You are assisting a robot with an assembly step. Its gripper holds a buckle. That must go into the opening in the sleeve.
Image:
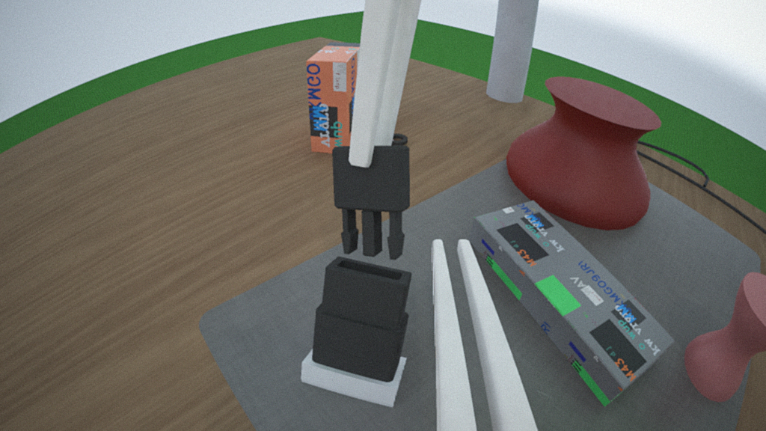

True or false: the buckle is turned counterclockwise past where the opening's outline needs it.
False
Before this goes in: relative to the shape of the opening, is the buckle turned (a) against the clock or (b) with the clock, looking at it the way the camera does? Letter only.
b
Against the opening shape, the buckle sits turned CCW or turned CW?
CW
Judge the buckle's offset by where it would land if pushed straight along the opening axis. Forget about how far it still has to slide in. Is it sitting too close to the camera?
No
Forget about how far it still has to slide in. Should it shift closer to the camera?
Yes
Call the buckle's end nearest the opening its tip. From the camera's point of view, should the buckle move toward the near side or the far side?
Toward the near side.
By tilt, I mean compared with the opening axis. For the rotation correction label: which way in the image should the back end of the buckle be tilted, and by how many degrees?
Right, 10°
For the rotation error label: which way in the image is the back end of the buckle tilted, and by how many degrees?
Left, 10°
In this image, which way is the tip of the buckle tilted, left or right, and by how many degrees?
Right, 10 degrees
